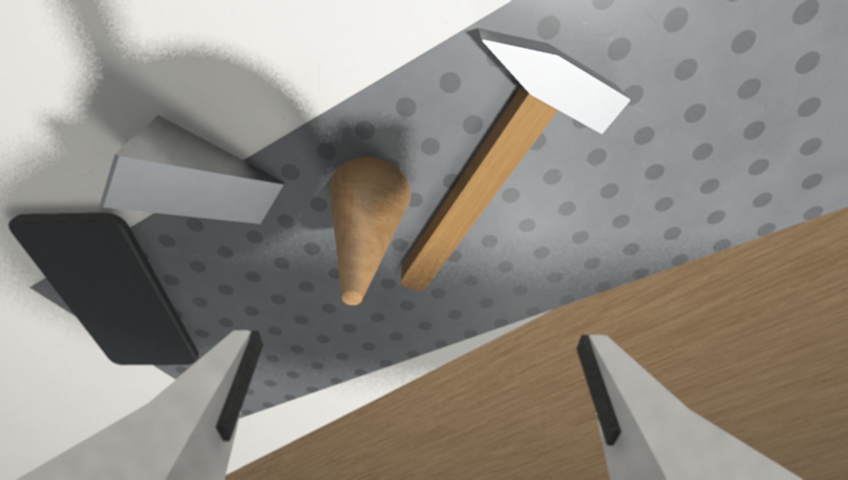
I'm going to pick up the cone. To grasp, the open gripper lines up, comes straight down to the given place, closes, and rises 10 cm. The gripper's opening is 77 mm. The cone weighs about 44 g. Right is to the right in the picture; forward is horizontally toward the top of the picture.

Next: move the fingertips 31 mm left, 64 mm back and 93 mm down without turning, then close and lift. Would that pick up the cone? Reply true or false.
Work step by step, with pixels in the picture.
Open fingertips: (281, 269) and (437, 271)
Their height above the table: 73 mm
Way in: clear.
The fingers overlap it by 16 mm from their tips.
Width at the pads: 16 mm
Once gripped, the pads press on it about 15° from head-on.
Weight: about 44 g
Center of mass: (365, 219), 3 mm horizontally from the middle of where it's gripped
The pads can hold that.
Answer: true

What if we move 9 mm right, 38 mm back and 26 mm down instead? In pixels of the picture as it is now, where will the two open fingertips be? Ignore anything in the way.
(336, 346) and (562, 349)

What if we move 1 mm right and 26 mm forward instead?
(240, 258) and (611, 263)

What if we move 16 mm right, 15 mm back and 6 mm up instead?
(330, 394) and (632, 397)

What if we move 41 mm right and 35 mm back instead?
(428, 414) and (691, 417)
